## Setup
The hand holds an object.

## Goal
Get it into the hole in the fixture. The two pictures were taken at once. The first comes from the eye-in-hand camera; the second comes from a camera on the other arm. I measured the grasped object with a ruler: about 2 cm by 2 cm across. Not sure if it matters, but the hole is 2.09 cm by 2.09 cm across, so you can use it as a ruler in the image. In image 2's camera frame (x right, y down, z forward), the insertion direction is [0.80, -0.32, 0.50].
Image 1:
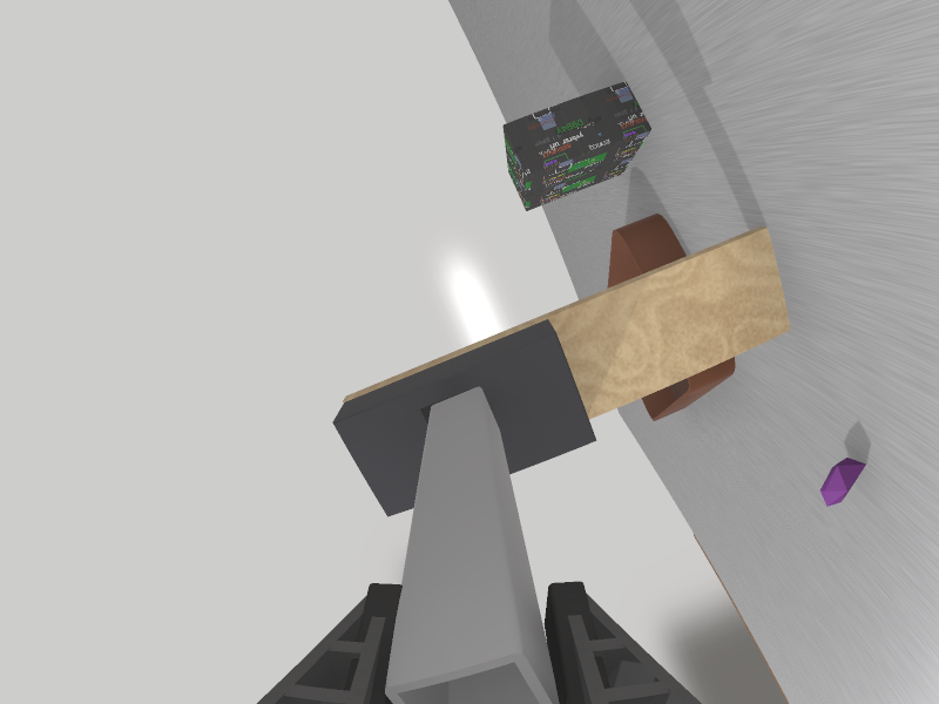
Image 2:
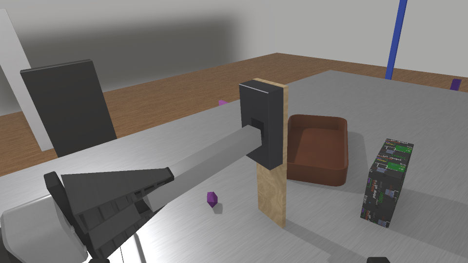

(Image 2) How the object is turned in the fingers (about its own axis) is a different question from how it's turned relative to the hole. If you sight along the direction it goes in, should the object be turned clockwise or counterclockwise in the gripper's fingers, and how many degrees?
Clockwise, 22 degrees
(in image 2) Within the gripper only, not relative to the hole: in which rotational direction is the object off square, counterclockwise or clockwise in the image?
Counterclockwise
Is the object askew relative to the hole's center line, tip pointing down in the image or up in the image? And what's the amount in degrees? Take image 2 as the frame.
Up, 6°
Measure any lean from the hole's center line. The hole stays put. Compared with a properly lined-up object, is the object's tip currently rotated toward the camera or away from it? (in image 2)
The tip is rotated 2° away from the camera.
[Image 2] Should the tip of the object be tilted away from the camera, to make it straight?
No
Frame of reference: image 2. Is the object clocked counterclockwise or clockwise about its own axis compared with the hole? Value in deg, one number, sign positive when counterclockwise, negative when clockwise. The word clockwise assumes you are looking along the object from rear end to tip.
-1
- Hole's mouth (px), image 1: (456, 422)
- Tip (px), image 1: (465, 420)
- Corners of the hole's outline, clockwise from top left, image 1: (419, 409), (470, 388), (492, 435), (442, 454)
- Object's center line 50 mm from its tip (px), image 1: (468, 479)
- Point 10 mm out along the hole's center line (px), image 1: (455, 434)
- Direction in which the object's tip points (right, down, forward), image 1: [-0.02, -0.20, 0.98]
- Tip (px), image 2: (254, 135)
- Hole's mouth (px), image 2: (257, 128)
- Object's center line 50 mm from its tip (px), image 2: (219, 155)
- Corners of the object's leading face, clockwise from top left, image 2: (247, 124), (260, 129), (261, 145), (249, 139)
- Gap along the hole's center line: 6.4 mm
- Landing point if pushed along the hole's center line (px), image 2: (259, 133)
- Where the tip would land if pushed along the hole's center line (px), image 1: (465, 413)
